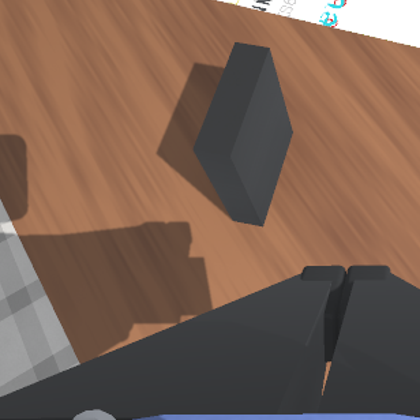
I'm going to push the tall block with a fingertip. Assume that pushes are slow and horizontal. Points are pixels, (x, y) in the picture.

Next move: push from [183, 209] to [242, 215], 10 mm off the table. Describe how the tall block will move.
It slides, and turns counterclockwise by about 25° (seen from above).
